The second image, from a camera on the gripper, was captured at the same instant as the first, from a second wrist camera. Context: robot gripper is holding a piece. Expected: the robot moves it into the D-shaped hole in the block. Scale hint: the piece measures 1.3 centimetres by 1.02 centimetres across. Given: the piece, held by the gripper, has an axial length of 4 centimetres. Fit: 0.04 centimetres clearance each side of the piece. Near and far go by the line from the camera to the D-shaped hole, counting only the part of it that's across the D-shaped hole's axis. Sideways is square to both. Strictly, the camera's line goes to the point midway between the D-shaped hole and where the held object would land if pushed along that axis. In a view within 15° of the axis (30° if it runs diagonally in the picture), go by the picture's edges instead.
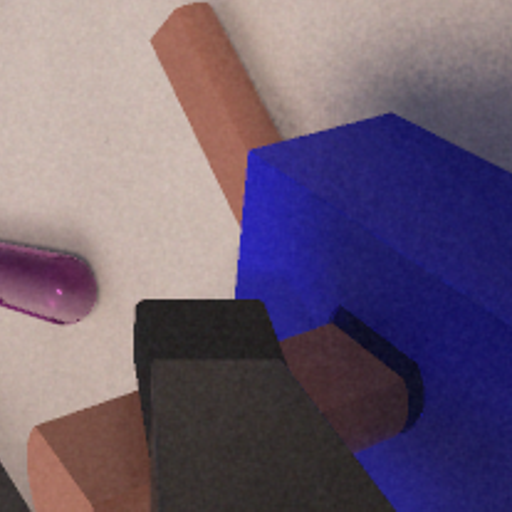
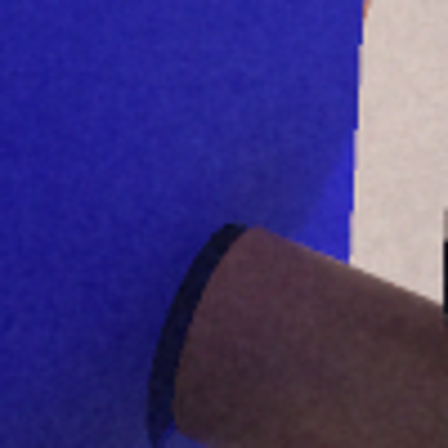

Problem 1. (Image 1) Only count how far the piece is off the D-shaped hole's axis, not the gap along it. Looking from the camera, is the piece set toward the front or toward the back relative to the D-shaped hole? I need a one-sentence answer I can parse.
It is set toward the back.
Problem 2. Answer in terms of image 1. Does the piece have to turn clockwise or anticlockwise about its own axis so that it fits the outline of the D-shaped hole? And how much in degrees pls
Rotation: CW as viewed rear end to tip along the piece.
0°
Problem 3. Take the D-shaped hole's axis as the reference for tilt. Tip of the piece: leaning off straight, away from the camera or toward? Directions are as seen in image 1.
Away
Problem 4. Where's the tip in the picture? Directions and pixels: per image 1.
[361, 377]
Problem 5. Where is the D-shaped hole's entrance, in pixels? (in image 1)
[372, 365]
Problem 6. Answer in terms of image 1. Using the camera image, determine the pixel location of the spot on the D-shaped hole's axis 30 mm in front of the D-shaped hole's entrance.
[160, 457]
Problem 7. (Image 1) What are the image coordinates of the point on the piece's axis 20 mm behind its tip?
[226, 431]
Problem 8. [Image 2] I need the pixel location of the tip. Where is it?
[225, 330]
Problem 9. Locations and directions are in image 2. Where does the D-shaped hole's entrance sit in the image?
[204, 336]
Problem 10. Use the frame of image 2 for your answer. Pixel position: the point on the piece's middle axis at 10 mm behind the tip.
[368, 395]
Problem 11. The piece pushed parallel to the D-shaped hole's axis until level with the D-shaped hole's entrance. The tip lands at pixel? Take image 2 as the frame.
[204, 322]
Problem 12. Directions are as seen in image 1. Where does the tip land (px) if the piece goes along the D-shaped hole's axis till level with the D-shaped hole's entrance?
[371, 373]
